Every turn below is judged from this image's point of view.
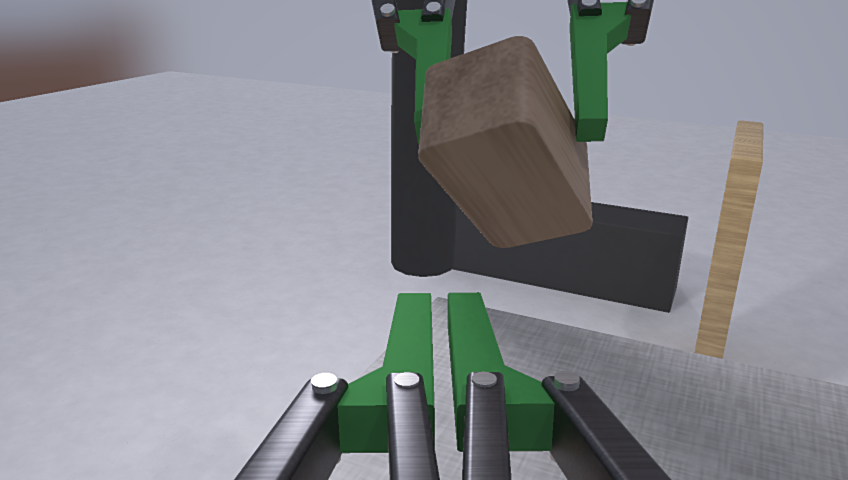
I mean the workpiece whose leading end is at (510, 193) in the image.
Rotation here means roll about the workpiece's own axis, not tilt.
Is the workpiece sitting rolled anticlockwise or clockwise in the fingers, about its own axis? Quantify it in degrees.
Anticlockwise, 23 deg
